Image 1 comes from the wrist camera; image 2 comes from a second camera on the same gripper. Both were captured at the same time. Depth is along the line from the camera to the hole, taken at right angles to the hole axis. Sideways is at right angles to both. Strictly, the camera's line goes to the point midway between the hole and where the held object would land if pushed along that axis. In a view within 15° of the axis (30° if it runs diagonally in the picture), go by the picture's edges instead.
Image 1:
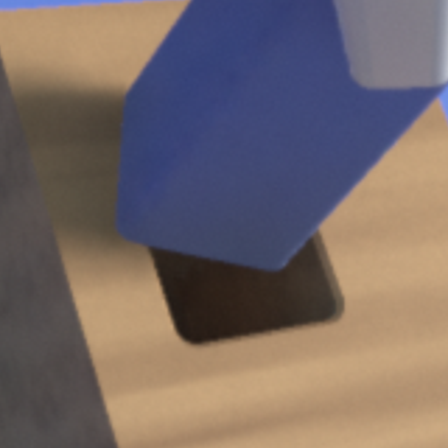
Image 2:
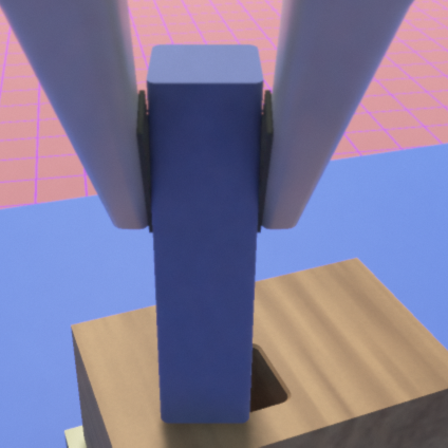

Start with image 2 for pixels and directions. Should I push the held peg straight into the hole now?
Not yet. Twist the held peg 21° anticlockwise, as seen from its back end. Move the held peg 6.2 mm to the right and 4.3 mm away from the viewer. Then guide it straight in.
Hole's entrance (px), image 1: (237, 246)
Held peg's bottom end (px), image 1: (205, 177)
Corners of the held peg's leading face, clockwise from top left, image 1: (125, 82), (288, 121), (286, 274), (114, 238)
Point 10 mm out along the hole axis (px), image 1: (277, 199)
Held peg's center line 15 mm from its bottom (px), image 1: (264, 102)
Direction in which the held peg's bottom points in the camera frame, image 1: [-0.47, 0.54, 0.70]
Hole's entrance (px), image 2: (234, 380)
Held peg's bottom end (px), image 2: (204, 390)
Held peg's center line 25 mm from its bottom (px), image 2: (204, 294)
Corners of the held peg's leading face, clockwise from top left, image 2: (164, 360), (245, 360), (249, 423), (160, 423)
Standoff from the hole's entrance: 1.1 mm
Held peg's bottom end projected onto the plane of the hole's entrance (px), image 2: (204, 394)
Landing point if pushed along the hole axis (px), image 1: (200, 182)
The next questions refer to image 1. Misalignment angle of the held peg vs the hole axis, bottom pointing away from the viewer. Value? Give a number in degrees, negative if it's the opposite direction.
0
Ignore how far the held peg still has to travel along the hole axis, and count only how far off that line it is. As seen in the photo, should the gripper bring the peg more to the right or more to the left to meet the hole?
It should bring it more to the right.
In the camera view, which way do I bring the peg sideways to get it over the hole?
To the right
